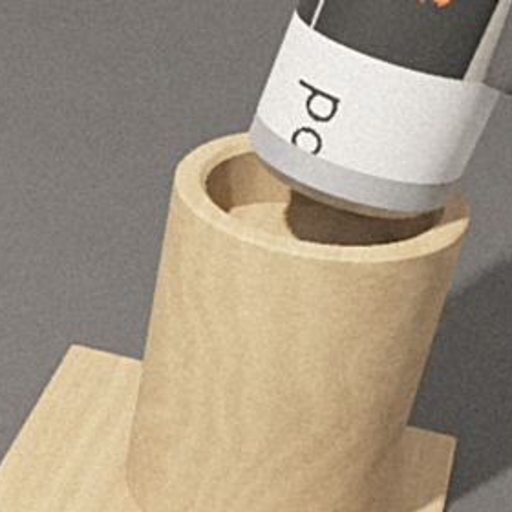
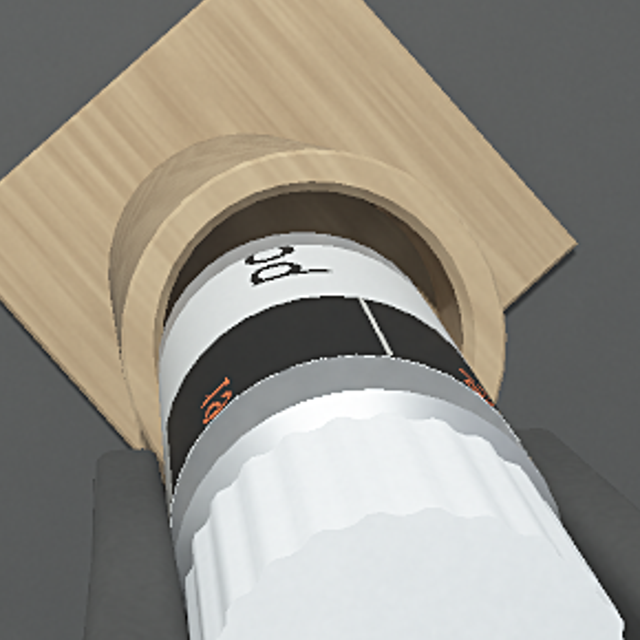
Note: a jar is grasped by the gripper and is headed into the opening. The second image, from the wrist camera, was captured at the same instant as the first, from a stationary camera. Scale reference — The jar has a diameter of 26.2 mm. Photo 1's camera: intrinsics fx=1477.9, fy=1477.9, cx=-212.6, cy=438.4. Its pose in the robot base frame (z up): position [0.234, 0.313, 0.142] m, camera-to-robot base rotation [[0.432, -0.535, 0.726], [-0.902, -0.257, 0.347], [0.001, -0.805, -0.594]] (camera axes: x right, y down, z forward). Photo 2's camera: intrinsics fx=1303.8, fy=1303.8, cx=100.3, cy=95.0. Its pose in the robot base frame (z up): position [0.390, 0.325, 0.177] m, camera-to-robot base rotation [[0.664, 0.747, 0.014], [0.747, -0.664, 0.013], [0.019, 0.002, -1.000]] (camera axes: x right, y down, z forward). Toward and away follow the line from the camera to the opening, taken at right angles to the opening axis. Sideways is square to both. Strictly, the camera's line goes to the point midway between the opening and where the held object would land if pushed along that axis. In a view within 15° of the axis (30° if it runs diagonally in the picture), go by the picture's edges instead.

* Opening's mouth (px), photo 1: x=319, y=189
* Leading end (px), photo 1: x=341, y=178
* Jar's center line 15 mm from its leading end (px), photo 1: x=388, y=68
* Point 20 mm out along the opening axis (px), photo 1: x=354, y=42
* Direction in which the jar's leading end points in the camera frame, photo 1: [-0.19, 0.82, 0.54]
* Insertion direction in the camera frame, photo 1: [0.00, 0.80, 0.59]
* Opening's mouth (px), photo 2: x=314, y=343
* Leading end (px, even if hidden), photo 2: x=296, y=359
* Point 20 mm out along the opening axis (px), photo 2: x=360, y=391
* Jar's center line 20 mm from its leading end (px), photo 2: x=330, y=459
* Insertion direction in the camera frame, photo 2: [-0.02, 0.00, 1.00]
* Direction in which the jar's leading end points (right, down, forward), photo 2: [0.01, -0.19, 0.98]
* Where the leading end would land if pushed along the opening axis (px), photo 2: x=292, y=354
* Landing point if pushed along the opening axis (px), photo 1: x=337, y=194
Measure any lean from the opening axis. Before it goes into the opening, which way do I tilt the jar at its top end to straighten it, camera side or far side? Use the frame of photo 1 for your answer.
Camera side
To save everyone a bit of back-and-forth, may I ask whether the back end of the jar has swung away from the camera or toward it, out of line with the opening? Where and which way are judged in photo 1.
Away
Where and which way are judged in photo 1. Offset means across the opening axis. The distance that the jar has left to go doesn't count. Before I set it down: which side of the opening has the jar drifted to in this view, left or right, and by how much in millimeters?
Right, 2.3 millimeters
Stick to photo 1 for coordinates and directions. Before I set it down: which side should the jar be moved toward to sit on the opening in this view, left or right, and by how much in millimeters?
Left, 2.3 millimeters
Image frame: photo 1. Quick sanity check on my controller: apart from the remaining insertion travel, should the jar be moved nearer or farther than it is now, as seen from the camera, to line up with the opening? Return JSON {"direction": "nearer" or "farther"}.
{"direction": "farther"}
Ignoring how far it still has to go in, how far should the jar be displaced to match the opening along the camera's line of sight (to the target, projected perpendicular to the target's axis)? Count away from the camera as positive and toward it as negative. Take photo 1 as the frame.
+0.8 mm
